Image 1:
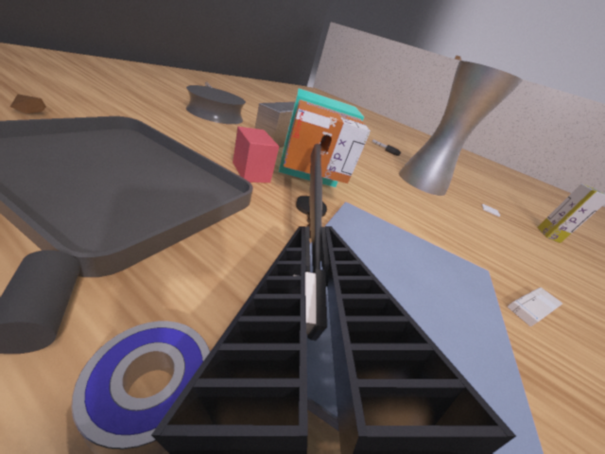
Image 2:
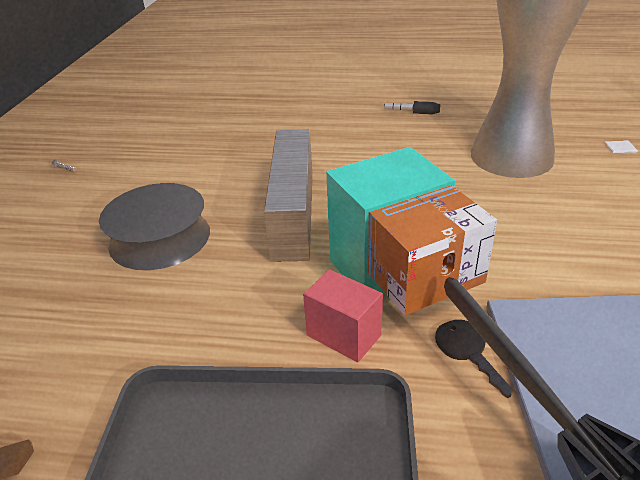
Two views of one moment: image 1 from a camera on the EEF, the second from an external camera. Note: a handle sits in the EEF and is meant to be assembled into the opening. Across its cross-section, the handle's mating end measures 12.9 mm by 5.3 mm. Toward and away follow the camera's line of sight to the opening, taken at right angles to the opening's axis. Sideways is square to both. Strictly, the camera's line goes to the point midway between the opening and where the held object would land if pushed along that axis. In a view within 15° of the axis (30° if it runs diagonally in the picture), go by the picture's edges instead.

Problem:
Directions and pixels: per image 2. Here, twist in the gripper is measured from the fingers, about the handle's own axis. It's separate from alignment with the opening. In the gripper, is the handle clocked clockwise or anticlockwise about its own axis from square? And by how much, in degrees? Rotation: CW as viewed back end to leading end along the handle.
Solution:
Clockwise, 16 deg
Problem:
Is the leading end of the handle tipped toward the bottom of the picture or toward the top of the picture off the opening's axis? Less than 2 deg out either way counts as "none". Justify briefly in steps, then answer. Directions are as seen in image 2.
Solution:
Leading end at (447, 282)
50 mm back along its center line: (509, 354)
If it were straight, that would be at (511, 345)
The difference has a component of 8.7 px toward the bottom of the picture
At about 2.13 px/mm, that's 8.7 / 2.13 = 4.1 mm
Its back end leans asin(4.1 / 50) = 5° that way, so its leading end points toward the top of the picture
Answer: Up
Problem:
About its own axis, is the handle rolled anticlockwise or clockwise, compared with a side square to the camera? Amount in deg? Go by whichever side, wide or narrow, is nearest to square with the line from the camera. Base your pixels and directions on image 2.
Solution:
Clockwise, 34 deg
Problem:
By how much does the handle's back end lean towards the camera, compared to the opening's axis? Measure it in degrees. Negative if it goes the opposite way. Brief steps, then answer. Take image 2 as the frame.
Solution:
Leading end at (447, 282)
50 mm back along its center line: (509, 354)
If it were straight, that would be at (511, 345)
The difference has a component of 6.2 px further from the camera
At about 0.98 px/mm, that's 6.2 / 0.98 = 6.3 mm
Its back end leans asin(6.3 / 50) = 7° that way, so its leading end points nearer to the camera
Answer: -7
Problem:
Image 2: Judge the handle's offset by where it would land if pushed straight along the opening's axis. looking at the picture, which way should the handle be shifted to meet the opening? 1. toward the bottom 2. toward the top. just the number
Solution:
2
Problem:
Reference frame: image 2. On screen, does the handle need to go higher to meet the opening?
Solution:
Yes
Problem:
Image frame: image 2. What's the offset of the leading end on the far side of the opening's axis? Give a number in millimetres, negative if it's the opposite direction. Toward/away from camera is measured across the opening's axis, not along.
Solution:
-2.3
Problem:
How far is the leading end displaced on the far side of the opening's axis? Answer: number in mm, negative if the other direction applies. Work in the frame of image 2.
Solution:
-2.3
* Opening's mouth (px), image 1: (324, 144)
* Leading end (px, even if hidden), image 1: (315, 149)
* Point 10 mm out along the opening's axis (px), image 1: (325, 148)
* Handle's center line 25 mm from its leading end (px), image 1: (315, 166)
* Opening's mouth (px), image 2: (448, 264)
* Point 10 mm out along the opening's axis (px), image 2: (459, 275)
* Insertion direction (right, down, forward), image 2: [-0.44, -0.53, 0.72]
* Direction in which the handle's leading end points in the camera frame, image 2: [-0.45, -0.64, 0.62]
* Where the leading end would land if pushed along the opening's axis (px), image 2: (437, 272)
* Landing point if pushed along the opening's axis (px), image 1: (315, 145)
